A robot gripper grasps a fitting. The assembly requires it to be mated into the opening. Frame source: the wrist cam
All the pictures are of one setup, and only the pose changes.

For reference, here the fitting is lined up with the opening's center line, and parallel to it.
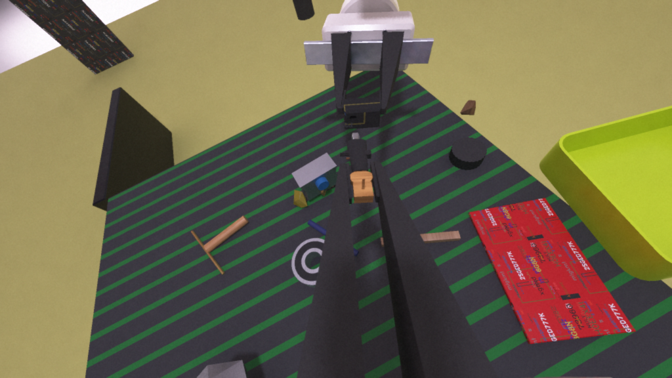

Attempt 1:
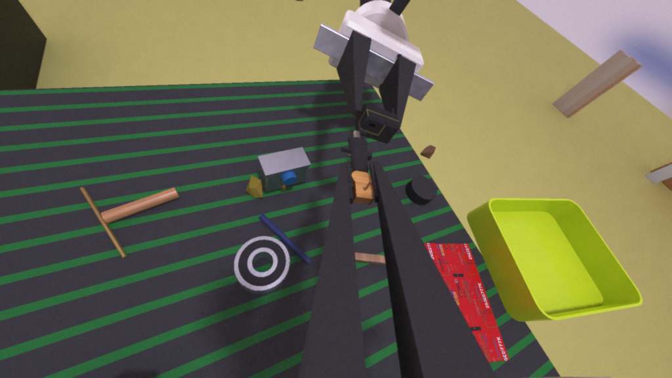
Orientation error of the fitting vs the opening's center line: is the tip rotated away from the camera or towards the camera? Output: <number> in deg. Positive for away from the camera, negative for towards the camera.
-3
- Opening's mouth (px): (372, 125)
